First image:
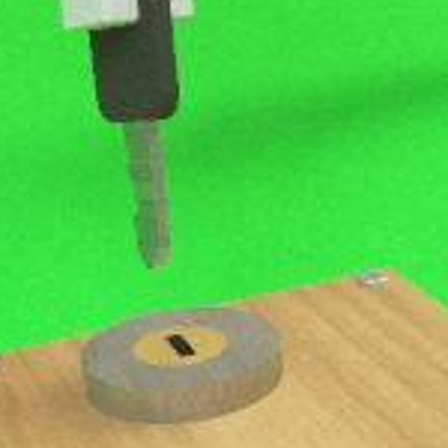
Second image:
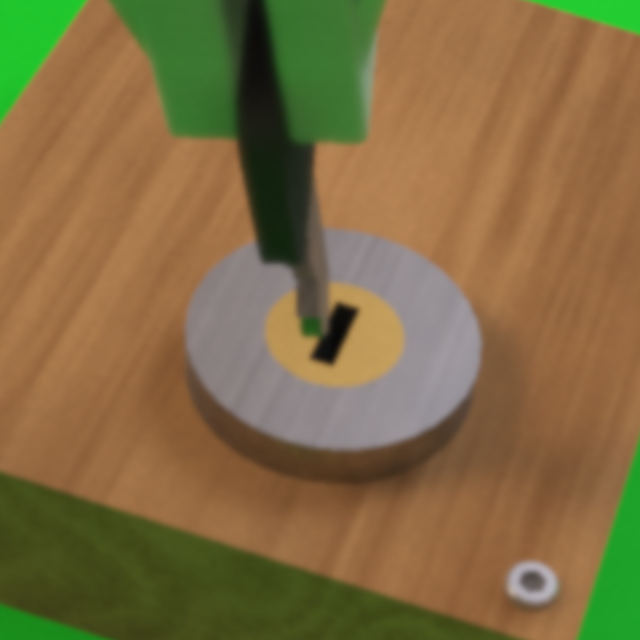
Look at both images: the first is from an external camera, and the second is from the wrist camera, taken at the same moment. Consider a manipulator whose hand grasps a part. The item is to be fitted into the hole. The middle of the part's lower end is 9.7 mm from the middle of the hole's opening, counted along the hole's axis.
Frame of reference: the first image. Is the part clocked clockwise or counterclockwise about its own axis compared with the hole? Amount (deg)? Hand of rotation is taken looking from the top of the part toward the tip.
Counterclockwise, 14 deg

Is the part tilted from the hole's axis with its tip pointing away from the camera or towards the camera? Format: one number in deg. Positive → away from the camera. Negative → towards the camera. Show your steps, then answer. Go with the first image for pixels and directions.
If it were straight, the part would be seen about 70° from end-on
It's seen about 84° from end-on
Its top leans 84 - 70 = 14° away from the camera, so its tip points towards the camera
=> -14

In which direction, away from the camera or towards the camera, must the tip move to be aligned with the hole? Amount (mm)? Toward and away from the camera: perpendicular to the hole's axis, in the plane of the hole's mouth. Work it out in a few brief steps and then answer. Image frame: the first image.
The first image: tip at (155, 267), hole at (180, 345)
The second image: tip at (317, 321), hole at (334, 333)
Let g be the gap along the axis, d the offset away from the first image's camera, and s the offset to the right in the first image
s ≈ -2.3 mm
In the first image it looks 11.8 mm out along the axis: 0.92 g + 0.4 d = 11.8
In the second image it looks 0.9 mm out along the axis: 0.68 g - 0.64 d + 0.36 s = 0.9
Solving: g = 9.6 mm, d = 7.5 mm
=> Towards, 7.5 mm
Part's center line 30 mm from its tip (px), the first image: (132, 58)
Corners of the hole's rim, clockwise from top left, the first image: (163, 337), (179, 333), (197, 354), (180, 357)
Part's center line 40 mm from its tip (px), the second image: (267, 20)
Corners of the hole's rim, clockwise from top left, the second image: (336, 301), (360, 308), (333, 367), (308, 359)
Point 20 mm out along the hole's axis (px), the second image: (350, 181)
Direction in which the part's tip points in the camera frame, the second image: [0.00, 0.38, 0.92]
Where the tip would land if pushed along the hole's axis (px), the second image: (311, 390)
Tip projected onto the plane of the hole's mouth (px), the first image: (162, 327)

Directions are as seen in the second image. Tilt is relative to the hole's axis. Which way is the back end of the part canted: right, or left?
It's canted left.

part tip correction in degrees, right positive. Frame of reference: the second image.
-8
